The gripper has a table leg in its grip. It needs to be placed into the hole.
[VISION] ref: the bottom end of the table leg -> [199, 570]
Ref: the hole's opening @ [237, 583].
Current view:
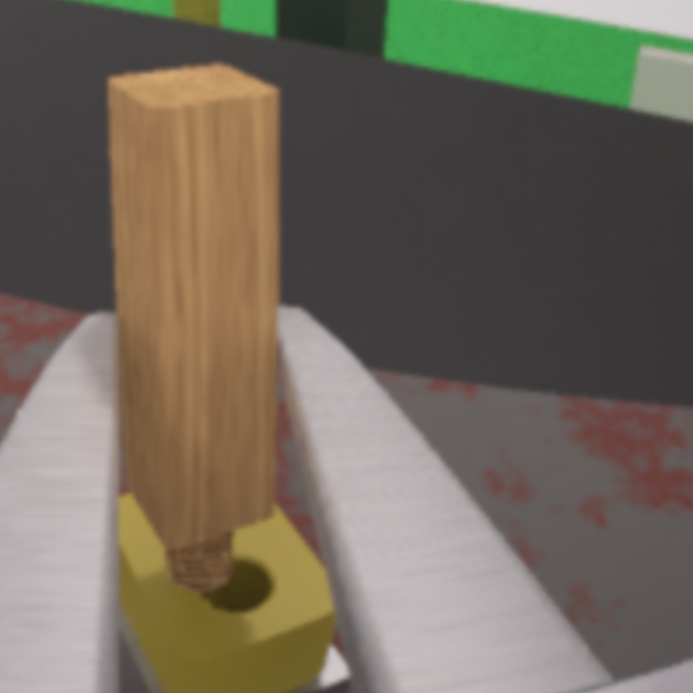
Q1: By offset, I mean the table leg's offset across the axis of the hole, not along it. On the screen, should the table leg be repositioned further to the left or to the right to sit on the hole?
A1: It should be repositioned further to the right.
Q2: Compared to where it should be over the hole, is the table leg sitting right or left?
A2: left
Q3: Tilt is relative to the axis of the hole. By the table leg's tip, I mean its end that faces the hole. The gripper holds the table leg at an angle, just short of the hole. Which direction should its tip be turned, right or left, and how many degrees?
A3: Left, 2 degrees
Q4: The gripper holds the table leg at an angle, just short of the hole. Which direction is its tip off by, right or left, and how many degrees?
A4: Right, 2 degrees
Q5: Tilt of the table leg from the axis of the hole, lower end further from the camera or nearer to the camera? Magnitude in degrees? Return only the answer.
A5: Nearer, 5°
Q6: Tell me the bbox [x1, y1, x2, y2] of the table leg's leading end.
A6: [168, 549, 230, 592]
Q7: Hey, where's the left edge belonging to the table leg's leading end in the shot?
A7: [168, 569]
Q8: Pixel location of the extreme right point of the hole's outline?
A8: [272, 583]
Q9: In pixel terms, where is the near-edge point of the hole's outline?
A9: [236, 610]
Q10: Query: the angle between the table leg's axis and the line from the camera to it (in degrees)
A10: 44°
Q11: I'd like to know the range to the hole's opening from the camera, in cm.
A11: 21.9 cm
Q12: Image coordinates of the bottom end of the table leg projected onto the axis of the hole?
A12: [238, 569]
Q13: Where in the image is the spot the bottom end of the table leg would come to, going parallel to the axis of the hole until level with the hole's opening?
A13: [199, 583]
